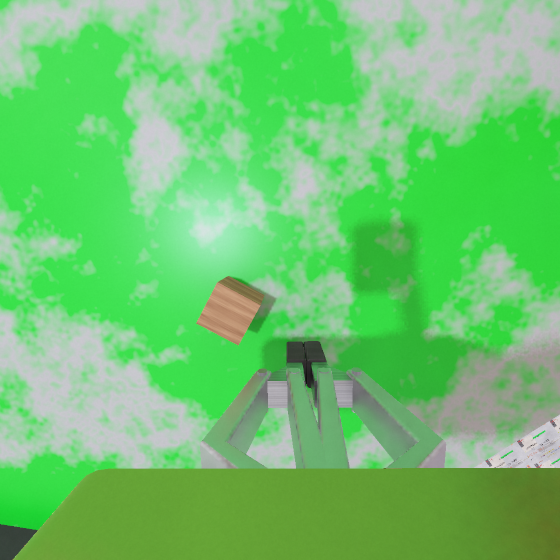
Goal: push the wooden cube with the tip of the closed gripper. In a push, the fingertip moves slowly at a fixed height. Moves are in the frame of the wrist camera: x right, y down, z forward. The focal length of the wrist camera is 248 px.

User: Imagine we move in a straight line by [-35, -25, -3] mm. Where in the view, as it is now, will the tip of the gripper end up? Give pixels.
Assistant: [247, 315]

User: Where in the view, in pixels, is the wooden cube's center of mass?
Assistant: [233, 308]

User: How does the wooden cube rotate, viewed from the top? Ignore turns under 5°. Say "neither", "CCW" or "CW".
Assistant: neither

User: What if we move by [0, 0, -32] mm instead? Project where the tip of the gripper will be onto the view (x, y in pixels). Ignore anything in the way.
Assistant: [309, 372]

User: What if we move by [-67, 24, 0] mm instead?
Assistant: [198, 391]

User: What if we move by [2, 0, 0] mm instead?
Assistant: [307, 353]
